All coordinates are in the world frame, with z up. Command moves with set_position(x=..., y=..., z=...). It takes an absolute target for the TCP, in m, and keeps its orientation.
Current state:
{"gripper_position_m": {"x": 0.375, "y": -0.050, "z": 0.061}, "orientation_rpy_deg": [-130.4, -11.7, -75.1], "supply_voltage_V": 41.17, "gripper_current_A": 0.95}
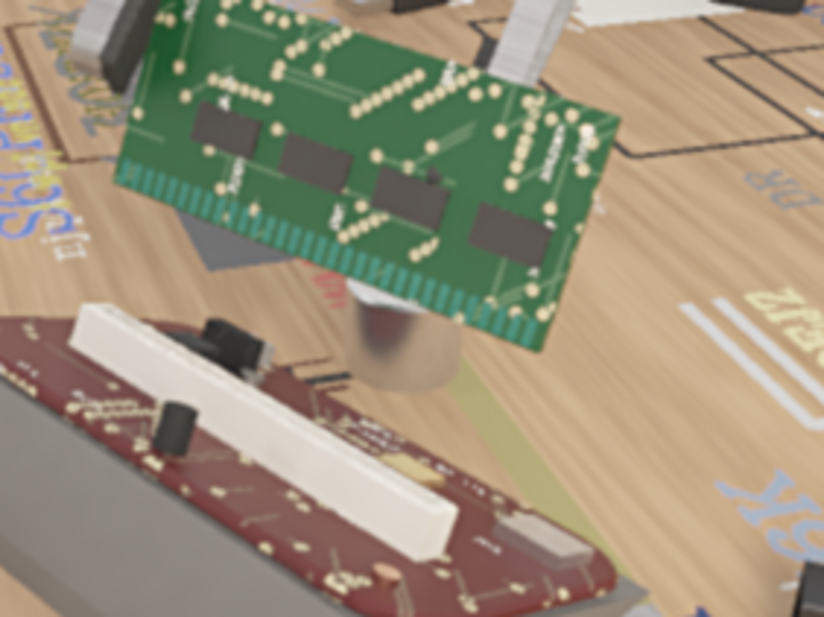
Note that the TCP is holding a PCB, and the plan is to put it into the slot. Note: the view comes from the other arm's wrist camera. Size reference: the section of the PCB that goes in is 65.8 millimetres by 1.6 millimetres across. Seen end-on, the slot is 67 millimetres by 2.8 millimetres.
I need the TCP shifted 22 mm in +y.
set_position(x=0.375, y=-0.028, z=0.061)
